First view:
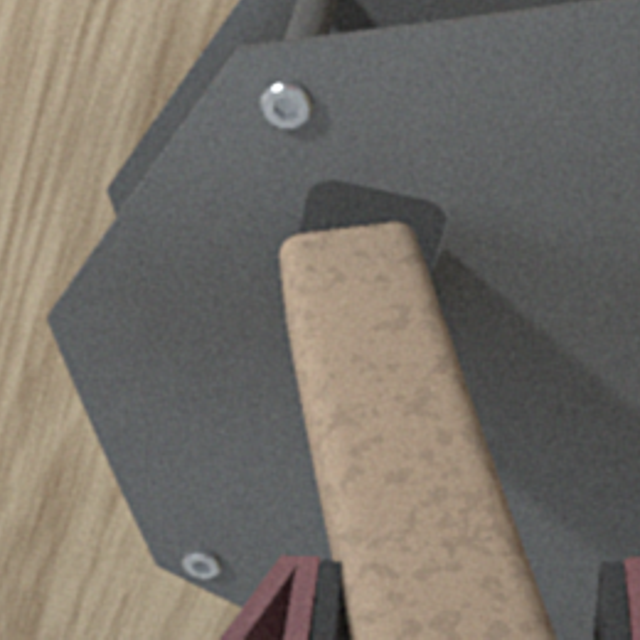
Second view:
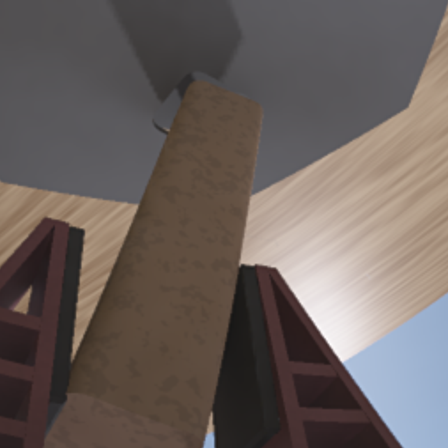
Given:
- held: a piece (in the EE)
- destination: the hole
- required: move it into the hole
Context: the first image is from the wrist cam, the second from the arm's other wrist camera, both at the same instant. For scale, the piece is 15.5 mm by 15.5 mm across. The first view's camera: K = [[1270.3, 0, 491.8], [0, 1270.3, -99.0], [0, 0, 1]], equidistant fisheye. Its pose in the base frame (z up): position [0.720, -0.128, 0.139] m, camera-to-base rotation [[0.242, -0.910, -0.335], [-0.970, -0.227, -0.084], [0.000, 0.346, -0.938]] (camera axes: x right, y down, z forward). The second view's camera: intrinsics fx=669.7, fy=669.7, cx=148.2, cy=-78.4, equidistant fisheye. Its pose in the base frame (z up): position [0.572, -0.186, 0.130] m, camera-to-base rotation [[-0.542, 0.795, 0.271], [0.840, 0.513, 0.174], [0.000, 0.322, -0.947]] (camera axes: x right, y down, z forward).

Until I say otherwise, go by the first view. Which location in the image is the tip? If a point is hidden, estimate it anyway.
[351, 282]

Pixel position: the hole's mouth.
[368, 246]

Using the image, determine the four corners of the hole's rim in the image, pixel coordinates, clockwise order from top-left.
[311, 174], [453, 205], [421, 313], [287, 284]

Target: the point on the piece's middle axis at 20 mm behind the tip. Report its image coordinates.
[381, 401]

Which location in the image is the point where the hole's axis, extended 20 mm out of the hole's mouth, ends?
[352, 357]

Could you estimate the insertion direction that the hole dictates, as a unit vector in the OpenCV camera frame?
[0.00, -0.35, 0.94]

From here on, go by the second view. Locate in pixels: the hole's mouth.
[202, 113]

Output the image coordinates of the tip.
[215, 123]

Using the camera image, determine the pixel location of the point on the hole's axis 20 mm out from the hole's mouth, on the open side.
[210, 177]

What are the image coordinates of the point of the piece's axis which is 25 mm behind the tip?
[194, 196]

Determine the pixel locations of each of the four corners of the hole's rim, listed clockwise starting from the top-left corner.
[192, 66], [259, 102], [212, 157], [146, 124]

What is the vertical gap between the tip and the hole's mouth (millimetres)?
4.8 mm

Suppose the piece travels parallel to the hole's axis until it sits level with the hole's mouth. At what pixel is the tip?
[213, 109]

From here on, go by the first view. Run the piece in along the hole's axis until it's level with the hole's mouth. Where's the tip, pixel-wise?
[354, 258]

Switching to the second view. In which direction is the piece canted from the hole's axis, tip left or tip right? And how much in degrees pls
right, 12°

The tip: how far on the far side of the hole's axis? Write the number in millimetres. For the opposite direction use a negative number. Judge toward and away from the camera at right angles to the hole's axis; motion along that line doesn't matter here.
-0.8

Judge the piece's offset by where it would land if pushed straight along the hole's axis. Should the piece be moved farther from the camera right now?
Yes

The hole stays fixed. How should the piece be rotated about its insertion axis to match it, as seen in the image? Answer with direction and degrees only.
clockwise 14 degrees

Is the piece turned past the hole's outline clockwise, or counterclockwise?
counterclockwise

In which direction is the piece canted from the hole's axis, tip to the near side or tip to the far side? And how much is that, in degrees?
far side, 8°

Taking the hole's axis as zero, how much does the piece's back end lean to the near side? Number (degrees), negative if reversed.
+8

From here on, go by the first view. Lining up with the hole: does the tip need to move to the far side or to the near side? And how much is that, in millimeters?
near side, 2.0 mm

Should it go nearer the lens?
Yes
